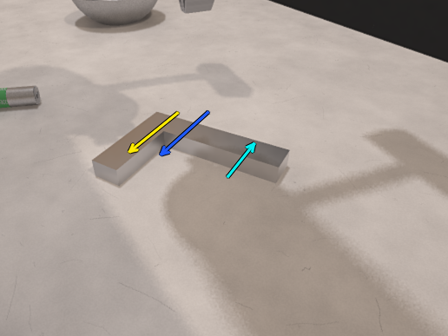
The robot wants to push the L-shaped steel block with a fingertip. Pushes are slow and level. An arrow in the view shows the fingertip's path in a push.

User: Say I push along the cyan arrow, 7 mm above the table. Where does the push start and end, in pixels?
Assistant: From (227, 176) to (253, 144)

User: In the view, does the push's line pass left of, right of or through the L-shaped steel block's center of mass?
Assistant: Right of it

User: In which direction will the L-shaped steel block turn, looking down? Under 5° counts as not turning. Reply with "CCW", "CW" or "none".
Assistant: CCW
